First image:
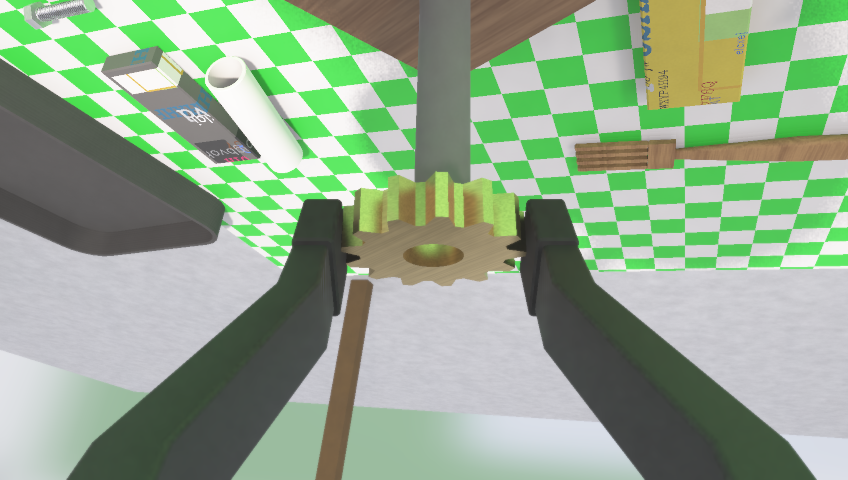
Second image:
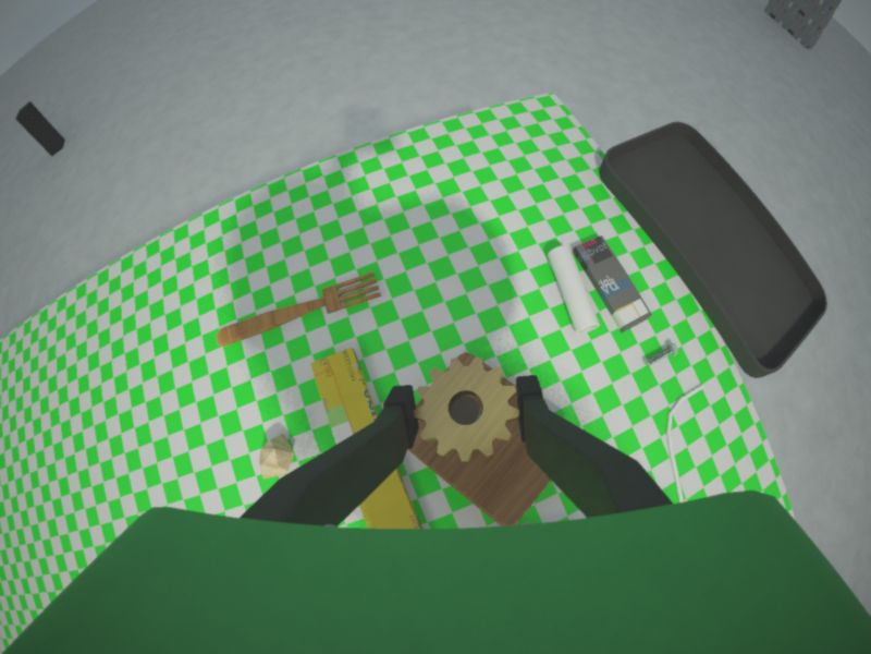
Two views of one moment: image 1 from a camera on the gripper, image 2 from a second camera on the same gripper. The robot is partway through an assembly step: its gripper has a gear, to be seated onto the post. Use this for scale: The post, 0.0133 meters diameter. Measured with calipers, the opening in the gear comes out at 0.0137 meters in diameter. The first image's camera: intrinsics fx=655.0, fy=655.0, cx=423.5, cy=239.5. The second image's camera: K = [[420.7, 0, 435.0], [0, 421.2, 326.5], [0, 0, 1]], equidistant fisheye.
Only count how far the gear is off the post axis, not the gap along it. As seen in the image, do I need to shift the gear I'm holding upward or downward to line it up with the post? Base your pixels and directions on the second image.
upward

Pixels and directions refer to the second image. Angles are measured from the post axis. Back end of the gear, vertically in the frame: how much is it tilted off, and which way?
5°, down

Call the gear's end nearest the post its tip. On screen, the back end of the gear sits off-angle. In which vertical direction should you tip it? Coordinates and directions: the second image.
Up

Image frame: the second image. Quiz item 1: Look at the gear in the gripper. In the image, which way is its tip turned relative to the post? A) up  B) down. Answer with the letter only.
A

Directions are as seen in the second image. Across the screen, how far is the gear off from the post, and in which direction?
2.1 mm to the right

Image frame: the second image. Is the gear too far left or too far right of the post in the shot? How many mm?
Right, 2.1 mm
